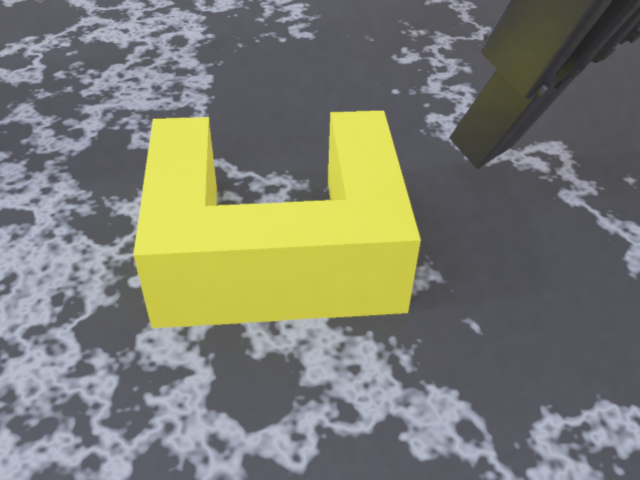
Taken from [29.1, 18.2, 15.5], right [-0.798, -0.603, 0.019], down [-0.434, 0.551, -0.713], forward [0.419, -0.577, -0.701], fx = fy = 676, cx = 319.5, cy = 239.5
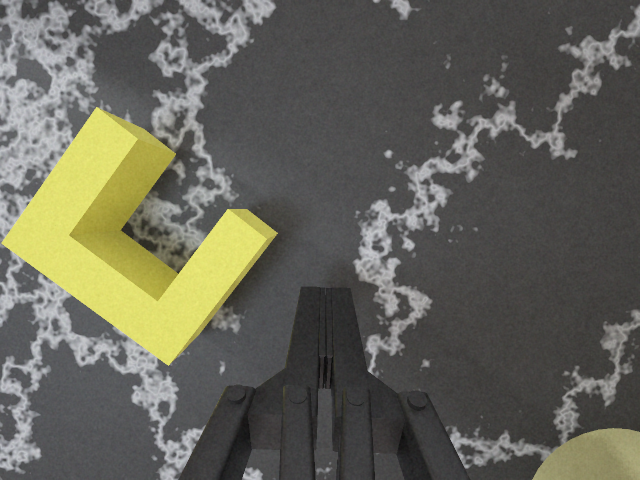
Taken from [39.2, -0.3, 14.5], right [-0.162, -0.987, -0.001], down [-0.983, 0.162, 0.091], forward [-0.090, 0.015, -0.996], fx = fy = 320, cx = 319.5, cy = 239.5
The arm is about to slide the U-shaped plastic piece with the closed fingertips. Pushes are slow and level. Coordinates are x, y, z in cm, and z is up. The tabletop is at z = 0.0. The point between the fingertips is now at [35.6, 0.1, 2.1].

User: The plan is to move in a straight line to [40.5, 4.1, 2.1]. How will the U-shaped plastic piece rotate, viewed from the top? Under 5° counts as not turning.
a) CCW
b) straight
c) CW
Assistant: a

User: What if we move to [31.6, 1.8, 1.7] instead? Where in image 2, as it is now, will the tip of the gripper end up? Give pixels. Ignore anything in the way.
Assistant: [301, 397]
